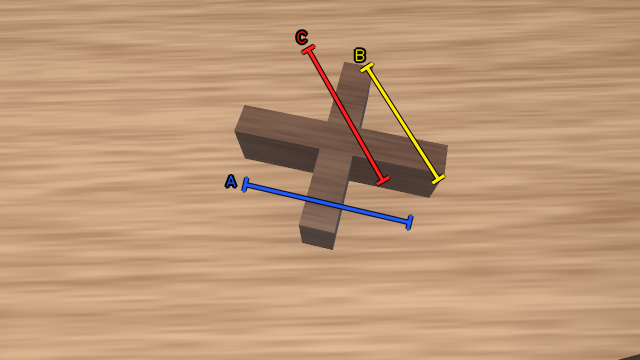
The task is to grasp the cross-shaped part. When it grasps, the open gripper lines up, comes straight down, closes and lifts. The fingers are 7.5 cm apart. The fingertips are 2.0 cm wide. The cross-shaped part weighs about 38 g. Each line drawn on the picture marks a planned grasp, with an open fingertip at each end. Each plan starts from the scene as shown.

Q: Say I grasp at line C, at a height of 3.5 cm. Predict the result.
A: The fingers miss it, and close on air.

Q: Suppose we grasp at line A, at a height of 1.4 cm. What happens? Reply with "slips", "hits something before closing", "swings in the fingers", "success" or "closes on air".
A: success
